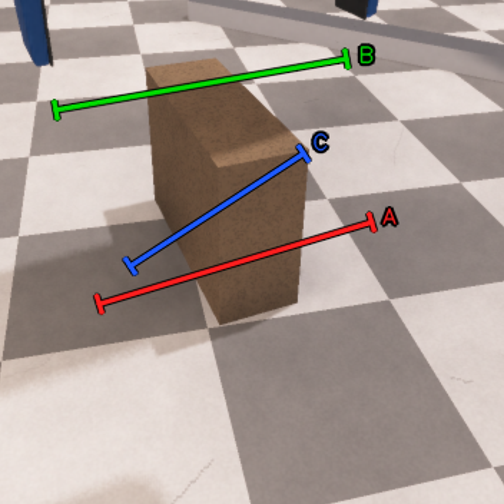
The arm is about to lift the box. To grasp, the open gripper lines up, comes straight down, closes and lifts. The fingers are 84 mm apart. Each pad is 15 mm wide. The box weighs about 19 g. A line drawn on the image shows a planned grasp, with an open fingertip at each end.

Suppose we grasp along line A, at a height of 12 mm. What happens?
It's held firmly, and lifts cleanly.
